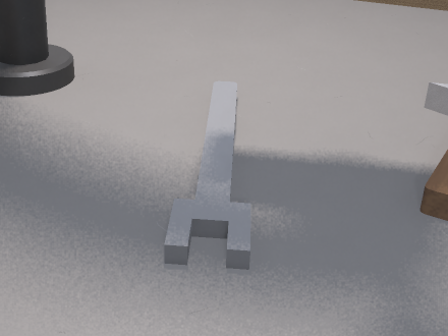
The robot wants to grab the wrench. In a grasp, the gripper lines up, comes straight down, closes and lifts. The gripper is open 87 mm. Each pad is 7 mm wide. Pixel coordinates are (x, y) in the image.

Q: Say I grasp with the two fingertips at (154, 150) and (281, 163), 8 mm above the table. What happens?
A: It's held firmly, and lifts cleanly.
